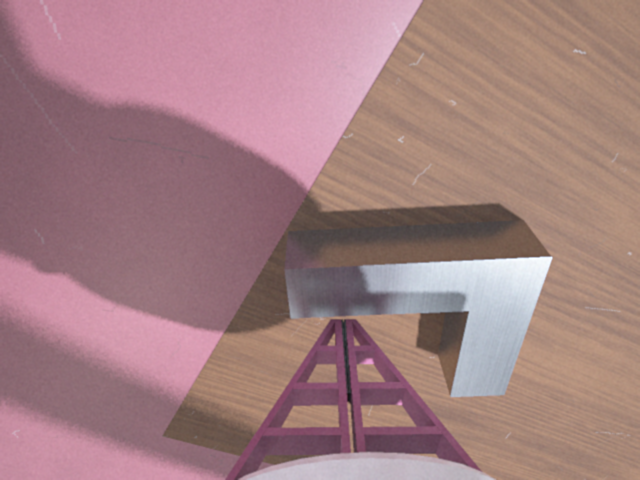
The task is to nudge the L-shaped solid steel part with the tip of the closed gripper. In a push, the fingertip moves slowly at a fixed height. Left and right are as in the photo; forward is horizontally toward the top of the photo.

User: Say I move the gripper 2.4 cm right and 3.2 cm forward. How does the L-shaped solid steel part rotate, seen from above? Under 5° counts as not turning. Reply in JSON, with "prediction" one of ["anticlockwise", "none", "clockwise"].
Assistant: {"prediction": "clockwise"}
